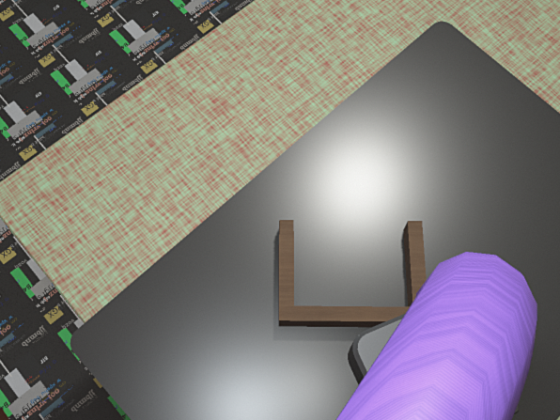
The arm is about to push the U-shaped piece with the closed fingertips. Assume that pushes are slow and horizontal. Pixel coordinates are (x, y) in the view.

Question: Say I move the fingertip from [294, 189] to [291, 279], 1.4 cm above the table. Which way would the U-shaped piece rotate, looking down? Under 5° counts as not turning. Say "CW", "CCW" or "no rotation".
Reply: CCW
